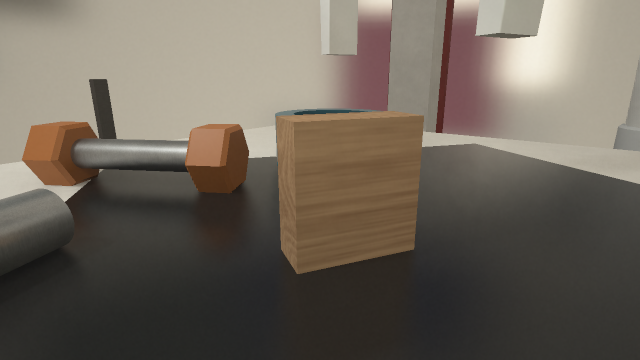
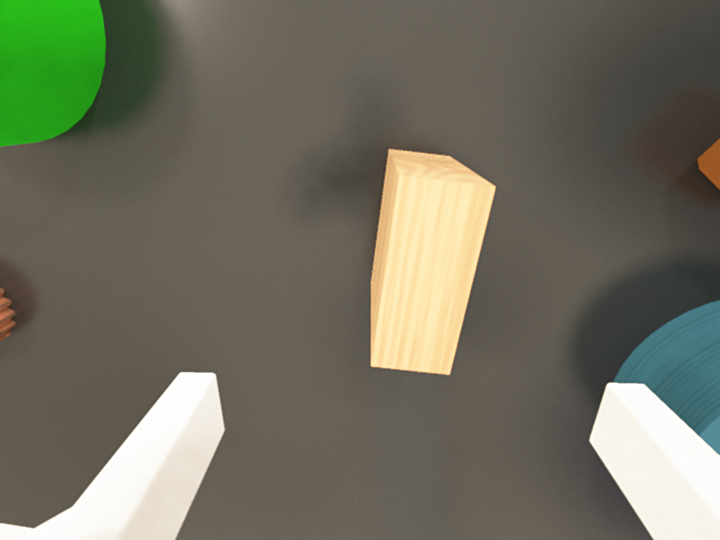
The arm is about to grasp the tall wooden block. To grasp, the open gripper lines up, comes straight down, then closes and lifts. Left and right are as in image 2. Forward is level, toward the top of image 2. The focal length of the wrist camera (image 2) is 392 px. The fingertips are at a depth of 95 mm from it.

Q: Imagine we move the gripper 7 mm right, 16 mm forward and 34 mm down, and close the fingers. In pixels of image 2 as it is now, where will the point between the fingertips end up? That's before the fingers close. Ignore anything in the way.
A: (423, 288)

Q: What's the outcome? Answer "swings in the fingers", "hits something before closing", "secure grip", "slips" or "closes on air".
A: secure grip

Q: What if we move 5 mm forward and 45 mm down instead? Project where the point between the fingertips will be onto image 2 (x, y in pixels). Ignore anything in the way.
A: (396, 303)

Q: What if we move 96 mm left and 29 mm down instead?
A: (94, 337)

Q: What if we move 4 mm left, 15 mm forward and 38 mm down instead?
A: (385, 285)

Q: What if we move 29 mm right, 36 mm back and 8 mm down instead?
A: (497, 486)

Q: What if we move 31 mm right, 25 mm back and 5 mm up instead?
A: (526, 504)

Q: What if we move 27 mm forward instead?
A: (413, 309)

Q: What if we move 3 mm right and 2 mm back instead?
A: (419, 416)

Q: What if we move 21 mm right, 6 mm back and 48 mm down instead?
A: (453, 328)
